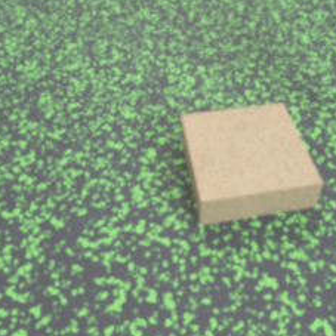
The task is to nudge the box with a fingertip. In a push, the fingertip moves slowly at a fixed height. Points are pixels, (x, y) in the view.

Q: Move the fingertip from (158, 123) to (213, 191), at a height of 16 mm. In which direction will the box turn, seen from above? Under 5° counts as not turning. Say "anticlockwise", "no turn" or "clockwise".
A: anticlockwise

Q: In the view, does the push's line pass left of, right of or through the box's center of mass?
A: Left of it
